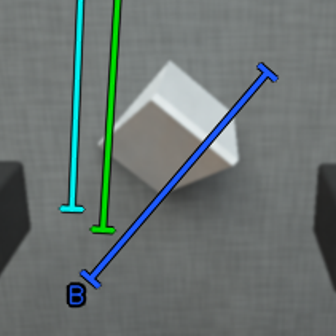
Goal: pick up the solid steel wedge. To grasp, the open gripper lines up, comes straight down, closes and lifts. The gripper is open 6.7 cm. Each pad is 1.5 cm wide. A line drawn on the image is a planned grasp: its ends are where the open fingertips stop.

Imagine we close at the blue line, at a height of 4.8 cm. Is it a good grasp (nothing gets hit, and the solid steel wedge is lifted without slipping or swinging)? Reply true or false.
false
